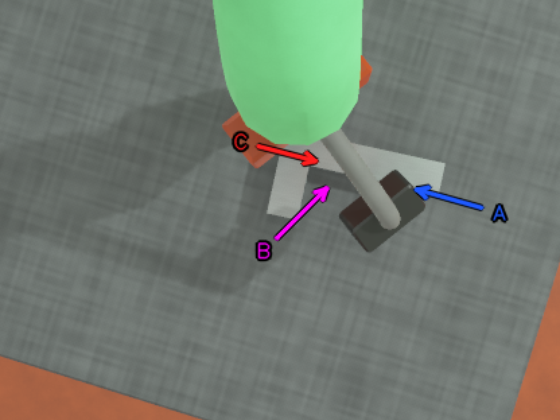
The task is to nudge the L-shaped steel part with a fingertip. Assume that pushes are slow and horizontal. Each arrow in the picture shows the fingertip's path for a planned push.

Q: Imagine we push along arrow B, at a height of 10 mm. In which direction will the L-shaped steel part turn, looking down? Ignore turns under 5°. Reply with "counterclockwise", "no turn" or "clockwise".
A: no turn
